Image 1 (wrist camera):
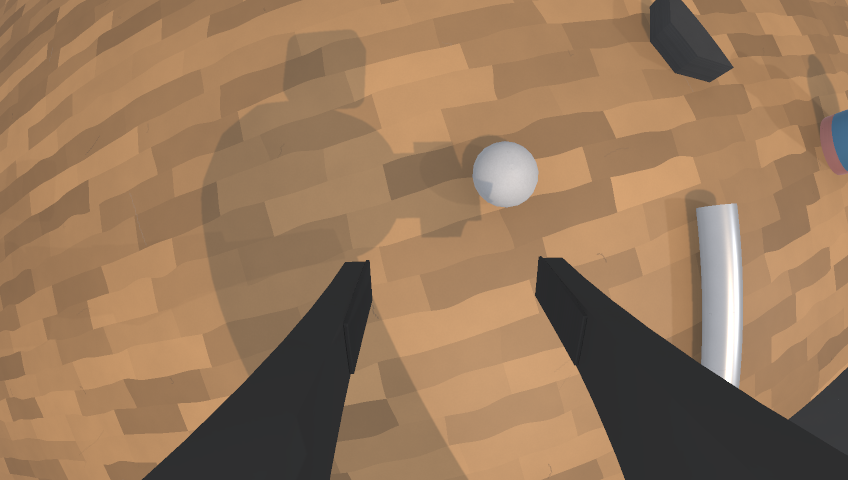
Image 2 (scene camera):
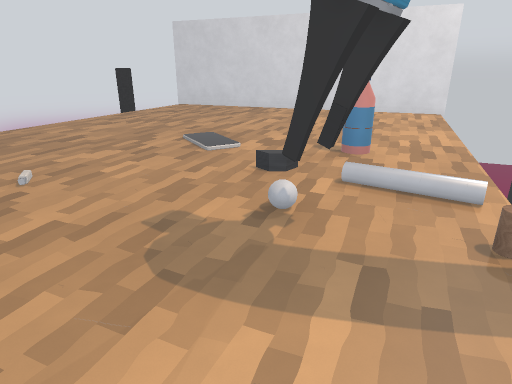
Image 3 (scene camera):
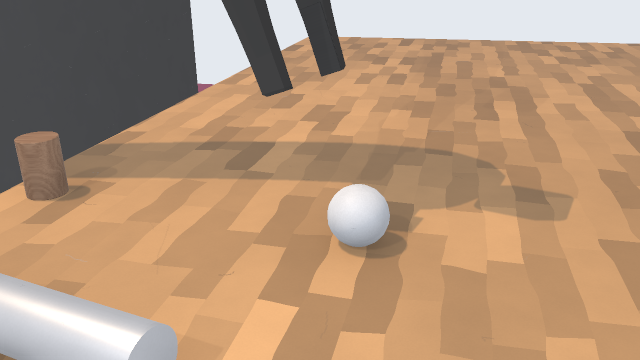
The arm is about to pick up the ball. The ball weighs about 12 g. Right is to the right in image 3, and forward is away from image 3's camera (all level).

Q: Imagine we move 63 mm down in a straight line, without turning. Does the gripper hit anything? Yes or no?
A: No
